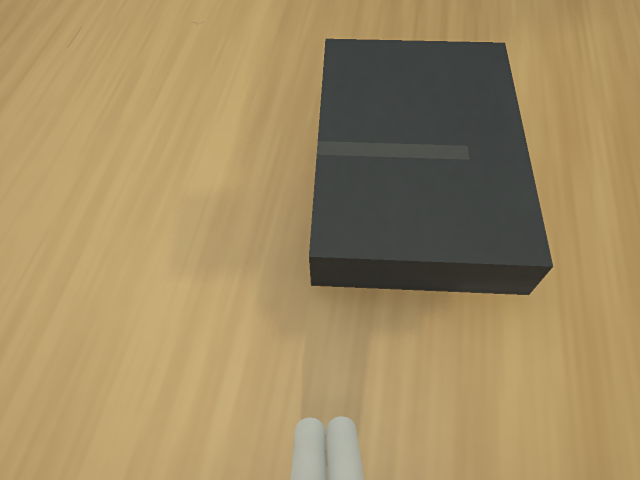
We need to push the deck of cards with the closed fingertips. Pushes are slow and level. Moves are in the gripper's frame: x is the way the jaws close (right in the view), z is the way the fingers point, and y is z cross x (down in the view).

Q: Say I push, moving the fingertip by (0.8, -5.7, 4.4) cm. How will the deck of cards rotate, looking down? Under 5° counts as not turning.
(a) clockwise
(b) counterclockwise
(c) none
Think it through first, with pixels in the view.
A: The push goes from (326, 460) to (343, 183).
In the view, it goes mostly up.
The center of mass is at (416, 153).
The push's line passes left of the center of mass.
Pushing up, left of the center of mass, turns it clockwise.
Answer: a

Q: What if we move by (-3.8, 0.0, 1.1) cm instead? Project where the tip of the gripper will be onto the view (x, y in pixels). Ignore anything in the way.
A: (161, 439)
